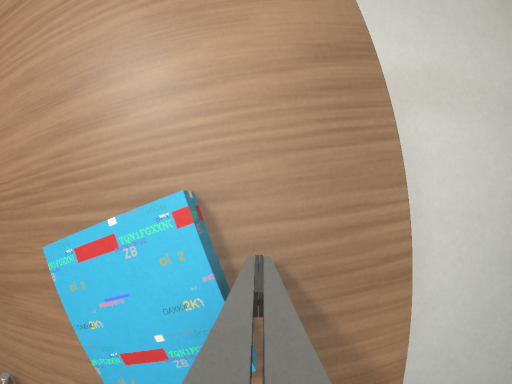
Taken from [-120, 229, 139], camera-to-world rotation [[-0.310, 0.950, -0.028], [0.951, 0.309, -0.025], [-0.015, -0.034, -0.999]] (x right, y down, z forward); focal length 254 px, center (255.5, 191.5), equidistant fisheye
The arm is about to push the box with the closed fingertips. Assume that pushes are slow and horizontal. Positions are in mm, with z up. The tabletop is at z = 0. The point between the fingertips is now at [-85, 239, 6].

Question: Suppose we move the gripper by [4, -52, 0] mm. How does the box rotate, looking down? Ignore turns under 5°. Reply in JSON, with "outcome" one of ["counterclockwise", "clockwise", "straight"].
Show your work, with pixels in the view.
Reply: The push goes from [259, 267] to [167, 242].
In the view, it goes mostly left.
The center of mass is at [139, 306]. Projected to the push's height, it's at [143, 303].
The push's line passes above the center of mass.
Pushing left, above the center of mass, turns it counterclockwise.
Answer: {"outcome": "counterclockwise"}
